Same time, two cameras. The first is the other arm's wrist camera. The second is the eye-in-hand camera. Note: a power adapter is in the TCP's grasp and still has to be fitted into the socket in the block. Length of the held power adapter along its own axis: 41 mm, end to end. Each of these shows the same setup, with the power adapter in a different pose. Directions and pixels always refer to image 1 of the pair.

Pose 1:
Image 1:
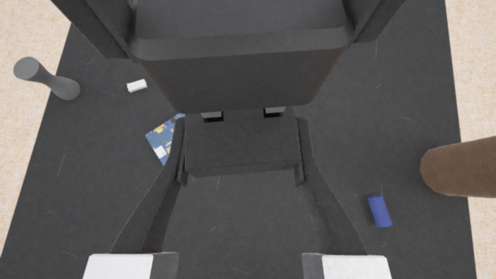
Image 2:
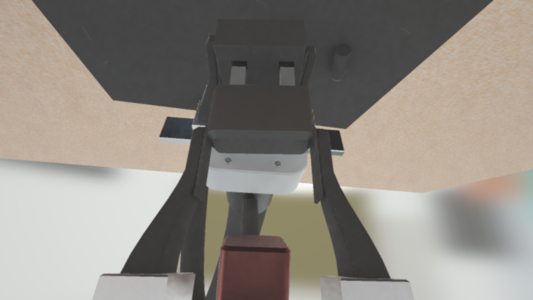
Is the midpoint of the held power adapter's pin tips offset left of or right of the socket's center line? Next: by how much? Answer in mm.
0.0 mm
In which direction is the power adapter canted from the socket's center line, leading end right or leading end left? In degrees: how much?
0 degrees
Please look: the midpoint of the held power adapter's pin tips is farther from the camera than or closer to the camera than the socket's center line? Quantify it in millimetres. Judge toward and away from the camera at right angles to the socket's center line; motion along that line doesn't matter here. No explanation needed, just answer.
0.0 mm
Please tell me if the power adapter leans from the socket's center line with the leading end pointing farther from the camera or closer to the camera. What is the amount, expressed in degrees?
0 degrees
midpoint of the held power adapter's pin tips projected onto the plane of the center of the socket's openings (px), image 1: (243, 113)
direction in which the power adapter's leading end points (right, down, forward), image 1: [-0.01, 0.31, 0.95]
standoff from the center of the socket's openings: 2.5 mm

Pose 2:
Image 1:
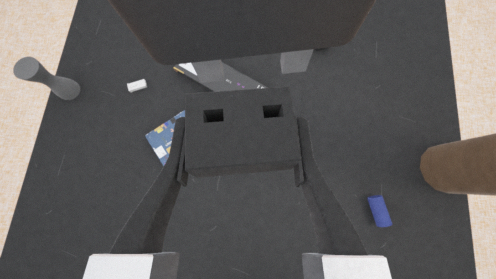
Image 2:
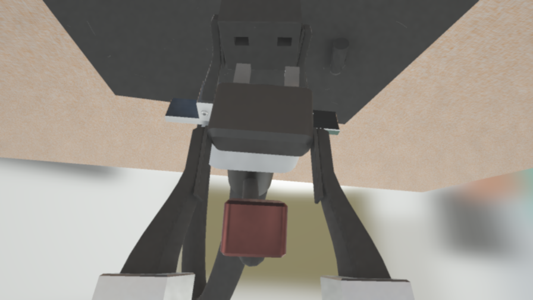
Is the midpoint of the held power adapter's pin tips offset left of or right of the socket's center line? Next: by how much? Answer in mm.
2.6 mm right
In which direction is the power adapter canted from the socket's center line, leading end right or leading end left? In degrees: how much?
4 degrees right
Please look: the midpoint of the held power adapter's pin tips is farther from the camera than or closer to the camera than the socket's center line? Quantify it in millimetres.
2.7 mm farther
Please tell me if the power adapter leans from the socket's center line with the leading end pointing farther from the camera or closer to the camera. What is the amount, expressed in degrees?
2 degrees farther
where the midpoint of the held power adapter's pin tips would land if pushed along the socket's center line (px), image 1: (250, 106)
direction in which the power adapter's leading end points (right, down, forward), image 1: [0.05, 0.27, 0.96]
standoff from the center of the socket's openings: 21.2 mm

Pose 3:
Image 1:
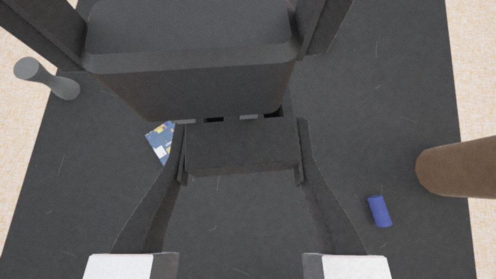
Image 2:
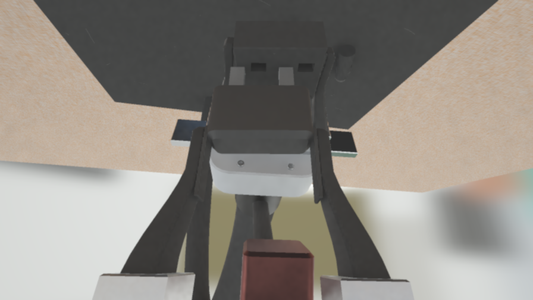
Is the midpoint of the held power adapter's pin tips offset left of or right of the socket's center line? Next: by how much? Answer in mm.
9.4 mm left
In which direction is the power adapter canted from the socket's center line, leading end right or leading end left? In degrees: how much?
0 degrees
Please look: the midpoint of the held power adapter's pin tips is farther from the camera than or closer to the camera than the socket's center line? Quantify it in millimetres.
0.0 mm
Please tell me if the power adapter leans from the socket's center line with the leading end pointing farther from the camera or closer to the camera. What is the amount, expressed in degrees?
0 degrees
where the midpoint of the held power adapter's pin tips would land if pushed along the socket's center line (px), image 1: (218, 117)
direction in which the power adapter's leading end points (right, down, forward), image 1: [-0.02, 0.31, 0.95]
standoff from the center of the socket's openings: 0.7 mm

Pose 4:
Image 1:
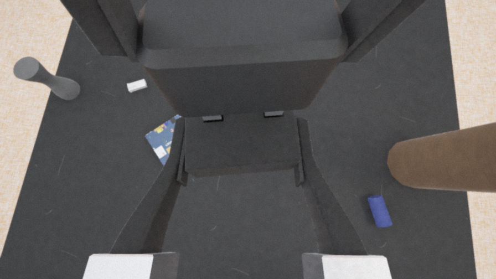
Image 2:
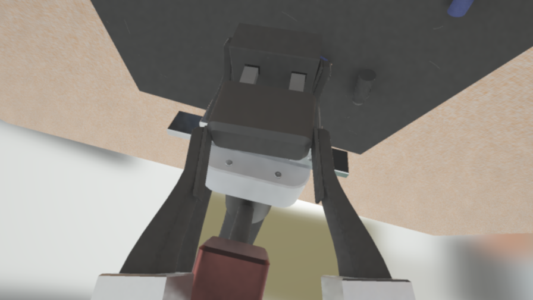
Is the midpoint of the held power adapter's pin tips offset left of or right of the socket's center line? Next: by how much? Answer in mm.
0.2 mm left
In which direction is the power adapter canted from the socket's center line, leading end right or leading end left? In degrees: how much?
1 degree left
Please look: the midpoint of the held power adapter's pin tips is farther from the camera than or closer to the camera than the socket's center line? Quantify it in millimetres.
0.0 mm
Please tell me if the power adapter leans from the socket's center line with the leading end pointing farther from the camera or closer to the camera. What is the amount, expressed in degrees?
0 degrees
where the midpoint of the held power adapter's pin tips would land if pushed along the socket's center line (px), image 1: (242, 113)
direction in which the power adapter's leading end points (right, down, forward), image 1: [-0.02, 0.30, 0.95]
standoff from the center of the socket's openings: 0.3 mm

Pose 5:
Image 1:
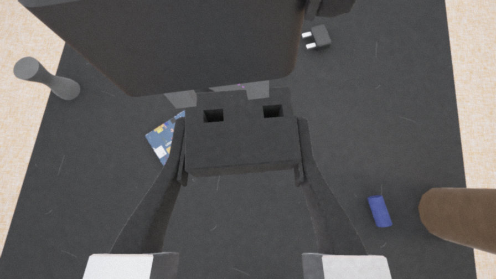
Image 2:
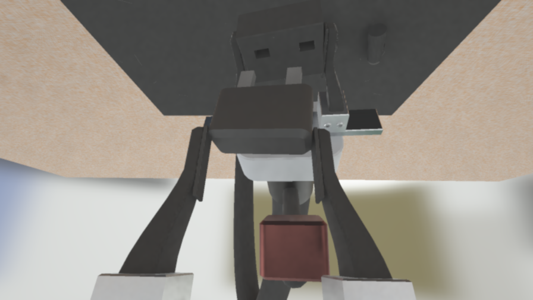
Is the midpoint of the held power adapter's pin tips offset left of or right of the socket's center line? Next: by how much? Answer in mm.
6.4 mm left
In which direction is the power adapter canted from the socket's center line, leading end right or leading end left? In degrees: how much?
6 degrees right
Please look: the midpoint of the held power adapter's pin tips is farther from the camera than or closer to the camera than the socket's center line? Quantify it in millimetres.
0.2 mm closer
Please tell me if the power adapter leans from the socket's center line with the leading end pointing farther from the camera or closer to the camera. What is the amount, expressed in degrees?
3 degrees closer
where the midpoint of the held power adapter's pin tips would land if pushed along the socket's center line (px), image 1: (226, 115)
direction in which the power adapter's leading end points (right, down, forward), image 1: [0.10, 0.35, 0.93]
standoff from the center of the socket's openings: 13.0 mm
